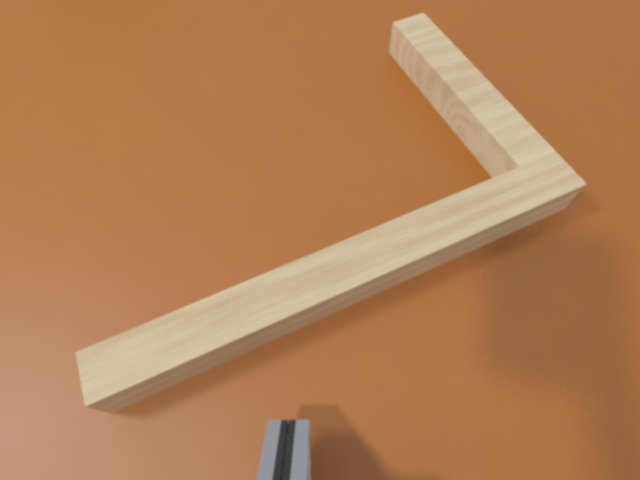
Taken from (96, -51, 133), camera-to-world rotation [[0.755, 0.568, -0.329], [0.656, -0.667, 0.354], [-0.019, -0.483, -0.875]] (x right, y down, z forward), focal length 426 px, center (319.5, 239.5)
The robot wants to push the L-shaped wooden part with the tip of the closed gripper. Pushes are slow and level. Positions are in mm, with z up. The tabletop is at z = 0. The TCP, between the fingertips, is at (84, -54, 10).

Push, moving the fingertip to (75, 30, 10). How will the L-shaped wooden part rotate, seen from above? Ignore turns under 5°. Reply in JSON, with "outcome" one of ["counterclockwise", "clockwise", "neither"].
{"outcome": "neither"}

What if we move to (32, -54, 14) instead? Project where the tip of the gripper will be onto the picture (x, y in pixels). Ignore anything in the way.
(157, 318)

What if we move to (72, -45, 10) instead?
(278, 390)

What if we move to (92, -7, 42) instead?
(442, 294)

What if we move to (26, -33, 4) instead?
(206, 272)

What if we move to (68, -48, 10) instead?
(261, 389)
